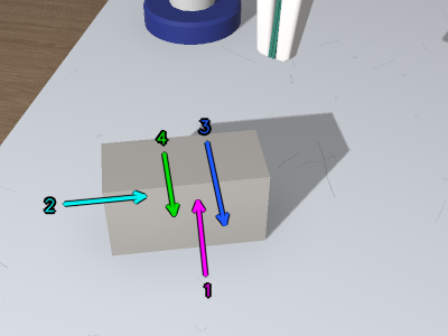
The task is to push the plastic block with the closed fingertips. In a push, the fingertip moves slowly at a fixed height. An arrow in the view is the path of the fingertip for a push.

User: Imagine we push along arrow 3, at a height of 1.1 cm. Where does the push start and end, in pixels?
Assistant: From [207, 142] to [224, 223]

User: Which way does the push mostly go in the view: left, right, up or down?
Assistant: down

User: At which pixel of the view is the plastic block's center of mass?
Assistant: [184, 192]

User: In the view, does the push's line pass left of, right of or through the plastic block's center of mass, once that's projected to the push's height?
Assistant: Right of it

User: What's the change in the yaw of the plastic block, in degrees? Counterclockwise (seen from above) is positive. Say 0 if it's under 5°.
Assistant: -42
